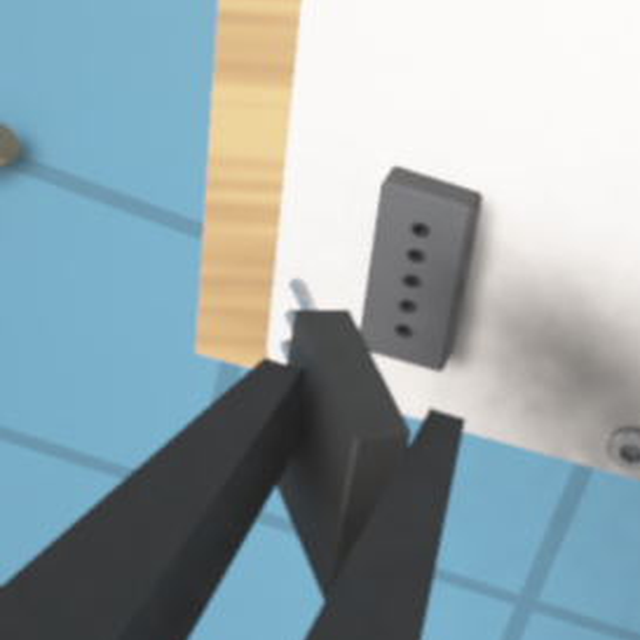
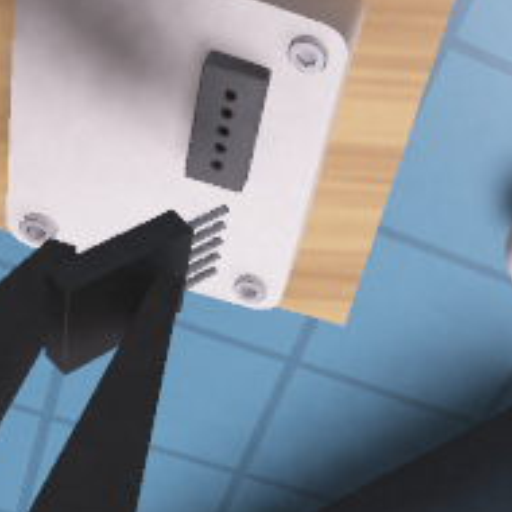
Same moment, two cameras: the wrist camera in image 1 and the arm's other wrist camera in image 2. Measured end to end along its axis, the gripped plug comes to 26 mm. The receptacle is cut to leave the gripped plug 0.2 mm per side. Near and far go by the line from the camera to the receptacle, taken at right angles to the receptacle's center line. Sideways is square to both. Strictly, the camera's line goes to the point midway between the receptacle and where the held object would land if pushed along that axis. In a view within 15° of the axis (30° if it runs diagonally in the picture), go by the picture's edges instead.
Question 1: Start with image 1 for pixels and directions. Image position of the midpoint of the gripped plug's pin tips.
(287, 344)
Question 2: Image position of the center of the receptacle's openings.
(412, 282)
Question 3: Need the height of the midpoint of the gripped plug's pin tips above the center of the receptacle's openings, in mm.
19.4
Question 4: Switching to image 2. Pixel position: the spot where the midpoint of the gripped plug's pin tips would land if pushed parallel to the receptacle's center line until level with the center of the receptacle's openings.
(255, 162)
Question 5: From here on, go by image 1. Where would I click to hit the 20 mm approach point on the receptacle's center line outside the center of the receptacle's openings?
(343, 397)
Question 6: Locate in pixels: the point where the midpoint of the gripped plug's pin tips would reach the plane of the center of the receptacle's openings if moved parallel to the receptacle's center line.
(360, 236)
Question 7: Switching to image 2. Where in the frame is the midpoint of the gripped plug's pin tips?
(220, 239)
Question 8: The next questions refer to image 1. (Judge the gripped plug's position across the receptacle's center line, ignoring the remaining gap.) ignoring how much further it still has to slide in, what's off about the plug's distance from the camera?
it's too close
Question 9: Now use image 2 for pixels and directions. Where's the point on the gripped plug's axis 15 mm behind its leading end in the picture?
(129, 286)
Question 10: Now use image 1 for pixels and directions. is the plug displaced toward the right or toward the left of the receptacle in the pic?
toward the left
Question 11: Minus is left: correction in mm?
6.6 mm
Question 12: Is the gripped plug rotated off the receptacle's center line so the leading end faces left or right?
Left
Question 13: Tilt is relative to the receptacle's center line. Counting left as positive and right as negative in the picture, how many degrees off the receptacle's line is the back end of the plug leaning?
-30°
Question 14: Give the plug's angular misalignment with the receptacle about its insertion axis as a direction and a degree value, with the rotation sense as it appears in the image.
clockwise 2 deg
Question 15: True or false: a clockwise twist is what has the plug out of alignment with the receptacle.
True
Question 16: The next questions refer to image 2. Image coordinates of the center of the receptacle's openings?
(222, 131)
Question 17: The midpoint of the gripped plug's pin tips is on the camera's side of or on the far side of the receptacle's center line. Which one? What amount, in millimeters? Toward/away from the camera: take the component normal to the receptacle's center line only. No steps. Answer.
3.0 mm to the far side
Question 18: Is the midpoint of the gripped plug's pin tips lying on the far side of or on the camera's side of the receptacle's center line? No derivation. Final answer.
Far side
